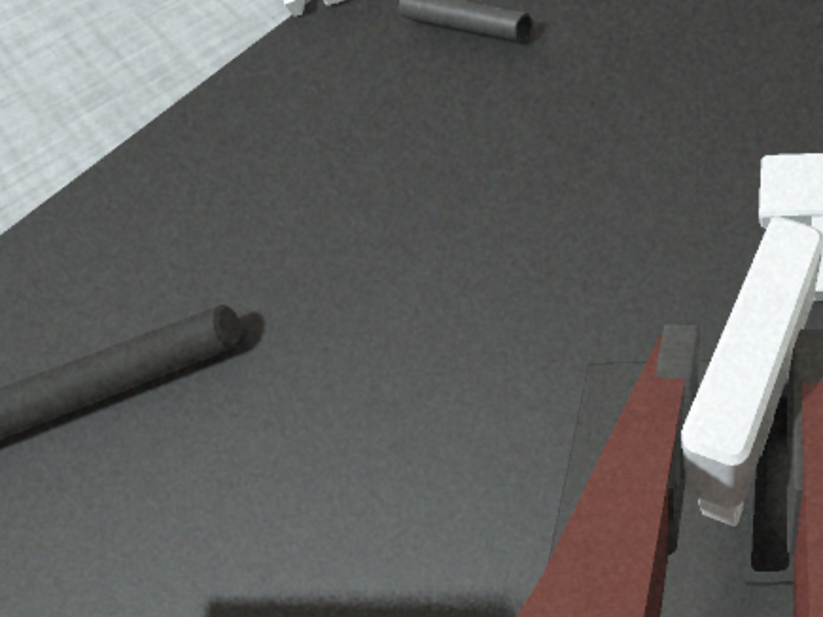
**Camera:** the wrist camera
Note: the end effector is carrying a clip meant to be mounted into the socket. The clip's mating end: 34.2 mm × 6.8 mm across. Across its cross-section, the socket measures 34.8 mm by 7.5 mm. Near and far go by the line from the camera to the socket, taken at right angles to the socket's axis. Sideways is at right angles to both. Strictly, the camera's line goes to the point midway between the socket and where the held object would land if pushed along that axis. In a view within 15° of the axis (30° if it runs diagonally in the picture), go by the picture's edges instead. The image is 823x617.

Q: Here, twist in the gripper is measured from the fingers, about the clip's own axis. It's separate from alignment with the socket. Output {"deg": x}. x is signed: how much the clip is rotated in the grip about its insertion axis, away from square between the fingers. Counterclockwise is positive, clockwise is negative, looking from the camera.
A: {"deg": -17.6}
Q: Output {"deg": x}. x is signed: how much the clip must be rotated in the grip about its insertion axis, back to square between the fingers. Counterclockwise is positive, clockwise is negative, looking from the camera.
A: {"deg": 17.6}
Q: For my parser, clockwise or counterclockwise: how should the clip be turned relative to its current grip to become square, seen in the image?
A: counterclockwise
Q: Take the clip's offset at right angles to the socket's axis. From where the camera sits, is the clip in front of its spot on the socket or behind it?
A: behind
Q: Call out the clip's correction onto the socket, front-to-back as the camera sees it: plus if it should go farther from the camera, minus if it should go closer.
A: -2.1 mm
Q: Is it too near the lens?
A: No
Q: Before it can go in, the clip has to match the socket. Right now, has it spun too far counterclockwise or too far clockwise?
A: clockwise
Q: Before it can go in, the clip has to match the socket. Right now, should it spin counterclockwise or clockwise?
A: counterclockwise
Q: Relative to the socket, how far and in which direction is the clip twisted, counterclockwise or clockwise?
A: It's twisted 17.6° clockwise.
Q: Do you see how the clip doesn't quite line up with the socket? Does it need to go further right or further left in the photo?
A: It needs to go further right.
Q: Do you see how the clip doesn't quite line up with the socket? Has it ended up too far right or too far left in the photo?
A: It's ended up too far left.
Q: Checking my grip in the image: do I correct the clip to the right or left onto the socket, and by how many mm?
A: Right, 2.1 mm
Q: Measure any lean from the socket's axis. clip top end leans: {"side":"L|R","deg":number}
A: {"side":"R","deg":7.8}
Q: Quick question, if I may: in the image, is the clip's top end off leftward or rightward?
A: It is off 7.8° rightward.
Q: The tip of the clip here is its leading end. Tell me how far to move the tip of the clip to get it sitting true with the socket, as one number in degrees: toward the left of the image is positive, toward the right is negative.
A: -7.8°
